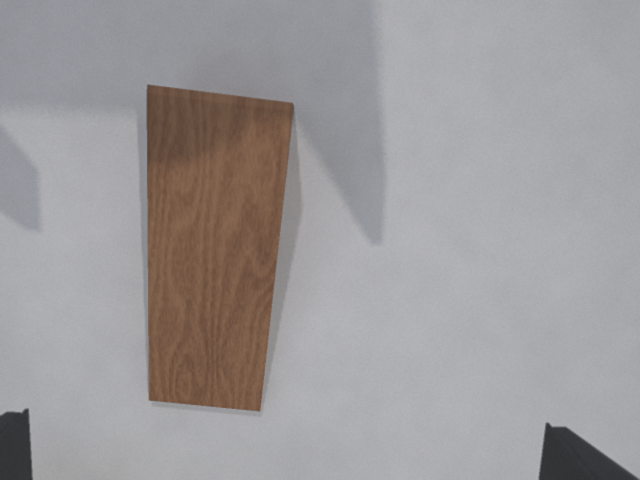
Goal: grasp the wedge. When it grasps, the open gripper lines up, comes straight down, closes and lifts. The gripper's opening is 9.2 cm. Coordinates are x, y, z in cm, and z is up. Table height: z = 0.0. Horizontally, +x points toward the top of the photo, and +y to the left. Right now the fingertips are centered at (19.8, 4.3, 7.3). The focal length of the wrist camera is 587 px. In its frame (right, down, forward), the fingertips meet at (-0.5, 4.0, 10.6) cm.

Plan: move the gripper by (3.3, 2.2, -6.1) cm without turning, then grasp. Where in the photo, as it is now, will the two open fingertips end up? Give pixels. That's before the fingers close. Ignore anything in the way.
(39, 218) and (380, 231)

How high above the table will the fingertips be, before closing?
1.2 cm

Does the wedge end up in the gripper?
Yes

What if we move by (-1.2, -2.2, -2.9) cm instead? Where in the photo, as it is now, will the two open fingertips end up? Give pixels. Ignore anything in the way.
(189, 431) and (580, 441)
